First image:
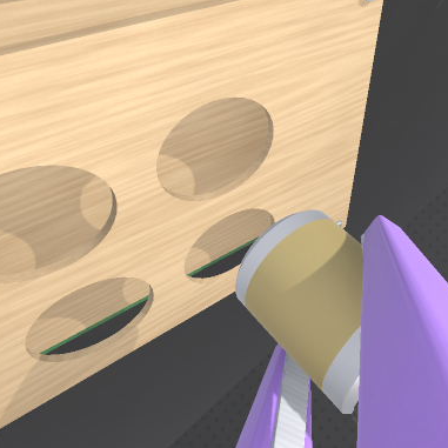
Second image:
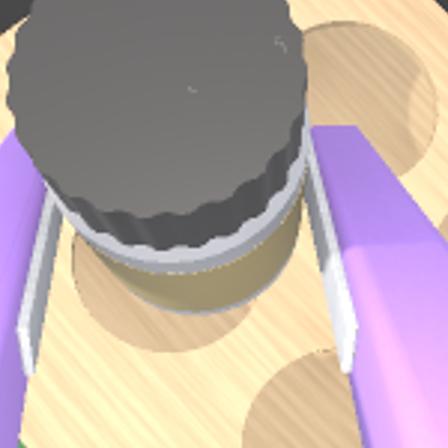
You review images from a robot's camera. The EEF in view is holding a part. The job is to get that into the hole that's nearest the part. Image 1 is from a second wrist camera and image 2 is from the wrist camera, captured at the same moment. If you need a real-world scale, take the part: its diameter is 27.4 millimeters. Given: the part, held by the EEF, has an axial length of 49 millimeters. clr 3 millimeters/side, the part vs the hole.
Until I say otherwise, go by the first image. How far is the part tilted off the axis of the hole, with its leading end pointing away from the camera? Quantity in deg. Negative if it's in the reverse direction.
1
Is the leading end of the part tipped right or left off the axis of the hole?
Left
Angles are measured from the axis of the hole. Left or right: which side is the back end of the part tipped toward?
Right
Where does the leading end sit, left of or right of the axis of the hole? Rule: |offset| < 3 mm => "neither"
Left
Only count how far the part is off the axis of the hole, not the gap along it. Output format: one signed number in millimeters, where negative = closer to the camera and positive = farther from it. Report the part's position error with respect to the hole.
1.2
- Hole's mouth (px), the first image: (219, 152)
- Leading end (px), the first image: (280, 253)
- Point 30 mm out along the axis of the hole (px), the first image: (284, 226)
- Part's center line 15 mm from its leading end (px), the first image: (323, 294)
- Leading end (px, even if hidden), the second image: (198, 218)
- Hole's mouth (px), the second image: (168, 256)
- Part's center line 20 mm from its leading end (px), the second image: (184, 173)
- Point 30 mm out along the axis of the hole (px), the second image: (164, 217)
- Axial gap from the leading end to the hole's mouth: 34.1 mm
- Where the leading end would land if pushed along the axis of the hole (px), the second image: (195, 262)
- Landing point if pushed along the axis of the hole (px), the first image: (207, 165)
